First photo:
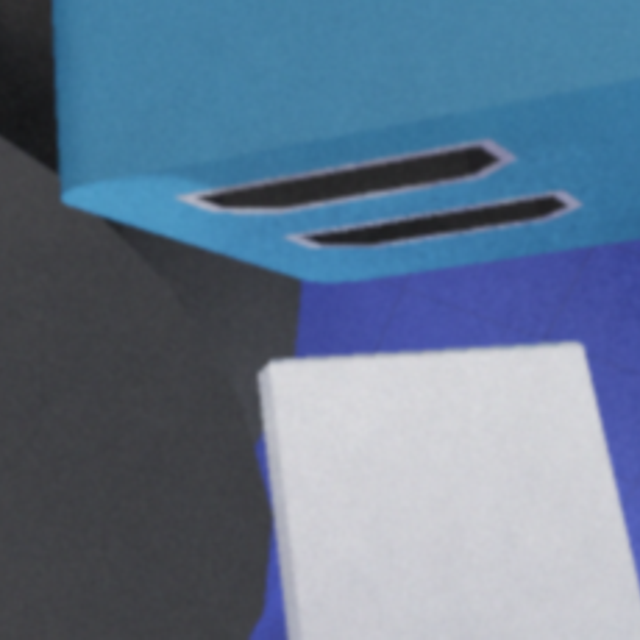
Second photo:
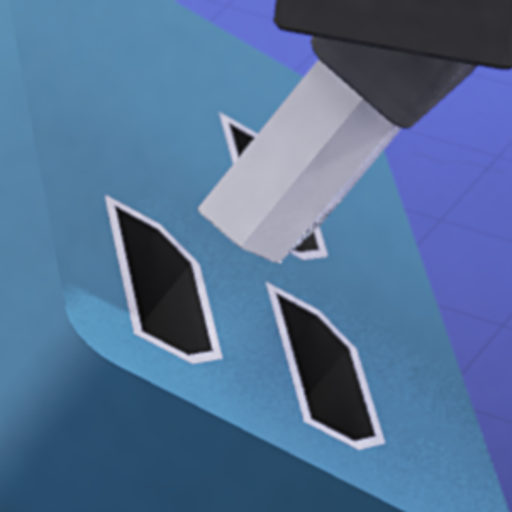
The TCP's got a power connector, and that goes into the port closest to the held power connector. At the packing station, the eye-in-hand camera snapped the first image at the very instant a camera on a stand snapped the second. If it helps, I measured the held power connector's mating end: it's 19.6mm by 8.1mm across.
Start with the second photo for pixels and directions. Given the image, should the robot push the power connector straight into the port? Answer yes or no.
No. Twist the power connector 32° counterclockwise, as seen from its back end. Shift the power connector 3 mm left and 2 mm towards the camera. Then slide it straight in.
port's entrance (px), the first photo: [352, 182]
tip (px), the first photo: [410, 358]
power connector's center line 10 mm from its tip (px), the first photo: [442, 545]
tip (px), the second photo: [264, 214]
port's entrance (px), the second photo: [164, 286]
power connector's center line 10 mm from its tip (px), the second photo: [333, 130]
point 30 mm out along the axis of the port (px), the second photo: [372, 32]
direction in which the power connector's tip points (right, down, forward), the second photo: [-0.59, 0.65, 0.48]
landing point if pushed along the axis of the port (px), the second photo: [195, 298]
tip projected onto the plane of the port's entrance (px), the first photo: [381, 189]
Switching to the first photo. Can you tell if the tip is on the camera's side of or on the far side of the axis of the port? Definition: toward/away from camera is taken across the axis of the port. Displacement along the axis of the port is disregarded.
far side
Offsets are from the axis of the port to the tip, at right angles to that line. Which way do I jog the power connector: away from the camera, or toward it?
toward
